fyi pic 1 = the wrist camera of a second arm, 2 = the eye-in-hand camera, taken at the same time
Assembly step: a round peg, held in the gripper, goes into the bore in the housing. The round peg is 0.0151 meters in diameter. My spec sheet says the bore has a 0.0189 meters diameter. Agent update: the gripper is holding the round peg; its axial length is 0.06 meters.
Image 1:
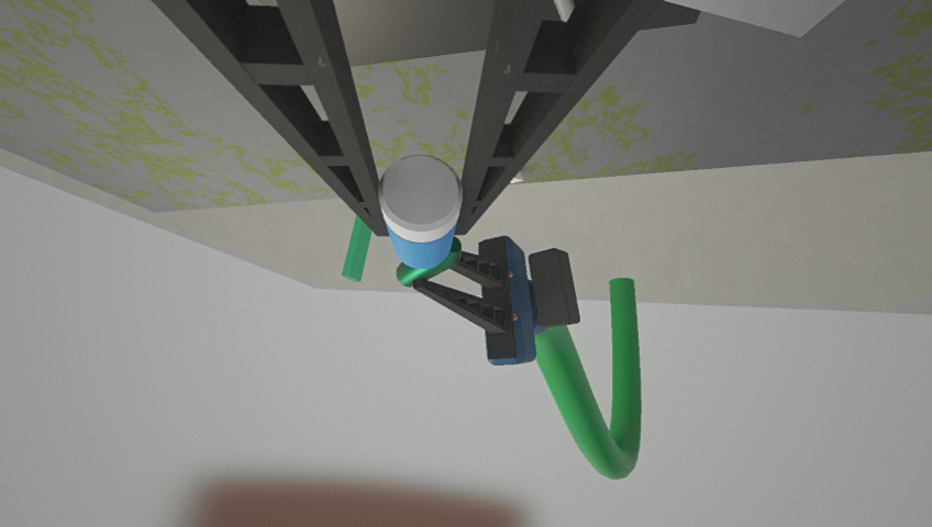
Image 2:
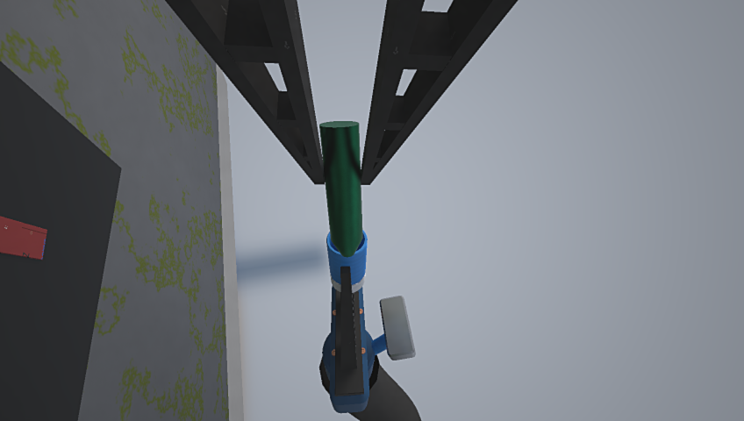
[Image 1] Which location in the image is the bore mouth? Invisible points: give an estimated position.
(422, 241)
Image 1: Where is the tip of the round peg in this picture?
(453, 244)
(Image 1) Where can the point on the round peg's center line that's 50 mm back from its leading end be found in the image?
(415, 270)
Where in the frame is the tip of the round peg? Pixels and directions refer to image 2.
(347, 253)
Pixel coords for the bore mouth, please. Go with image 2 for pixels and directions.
(346, 238)
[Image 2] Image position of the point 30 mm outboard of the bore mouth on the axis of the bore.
(345, 196)
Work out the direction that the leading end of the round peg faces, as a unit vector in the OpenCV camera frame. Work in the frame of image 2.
[0.02, 0.89, 0.46]
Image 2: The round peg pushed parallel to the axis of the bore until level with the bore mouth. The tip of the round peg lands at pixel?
(347, 257)
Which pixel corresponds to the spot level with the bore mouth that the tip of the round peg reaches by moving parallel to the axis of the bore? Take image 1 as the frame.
(454, 241)
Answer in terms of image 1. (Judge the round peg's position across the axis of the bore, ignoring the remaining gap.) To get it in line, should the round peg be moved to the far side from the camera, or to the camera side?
To the camera side, 2 mm.
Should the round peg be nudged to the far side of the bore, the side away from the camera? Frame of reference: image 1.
No
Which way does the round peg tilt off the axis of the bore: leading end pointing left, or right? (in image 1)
Right
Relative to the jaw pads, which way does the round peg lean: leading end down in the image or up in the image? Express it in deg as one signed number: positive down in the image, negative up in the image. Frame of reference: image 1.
3
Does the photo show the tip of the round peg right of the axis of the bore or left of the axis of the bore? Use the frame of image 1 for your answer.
Right
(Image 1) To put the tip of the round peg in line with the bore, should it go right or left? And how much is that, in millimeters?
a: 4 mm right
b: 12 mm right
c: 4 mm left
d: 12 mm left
d
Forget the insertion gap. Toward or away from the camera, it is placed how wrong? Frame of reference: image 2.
Too much toward the camera
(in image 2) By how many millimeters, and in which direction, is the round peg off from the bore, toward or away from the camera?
12 mm toward the camera
